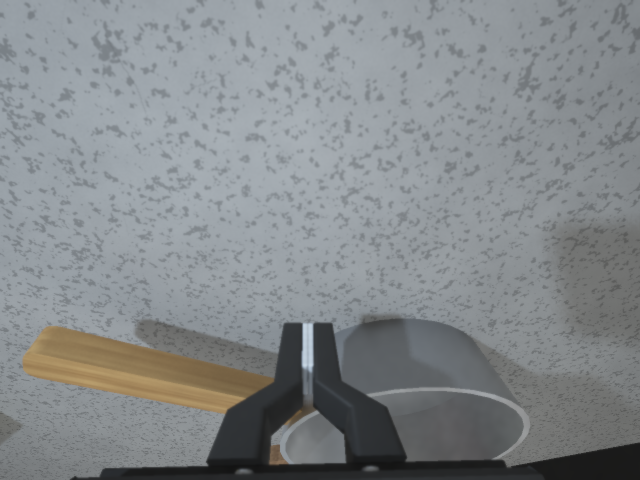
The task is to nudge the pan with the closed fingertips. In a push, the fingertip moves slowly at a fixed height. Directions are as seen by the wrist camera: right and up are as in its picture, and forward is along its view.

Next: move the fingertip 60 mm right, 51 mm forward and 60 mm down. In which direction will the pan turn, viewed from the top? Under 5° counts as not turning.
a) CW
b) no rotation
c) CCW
a

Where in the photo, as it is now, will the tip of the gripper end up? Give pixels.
(412, 414)

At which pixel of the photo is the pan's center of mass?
(380, 394)

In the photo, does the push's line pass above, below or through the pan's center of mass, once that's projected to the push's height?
Above it

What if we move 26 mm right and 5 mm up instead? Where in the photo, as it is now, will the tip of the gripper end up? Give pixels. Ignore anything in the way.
(367, 326)

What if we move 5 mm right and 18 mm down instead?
(318, 380)

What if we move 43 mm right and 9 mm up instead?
(407, 317)

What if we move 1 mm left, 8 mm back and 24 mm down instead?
(304, 403)

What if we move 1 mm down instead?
(308, 339)

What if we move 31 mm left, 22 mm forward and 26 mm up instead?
(249, 272)
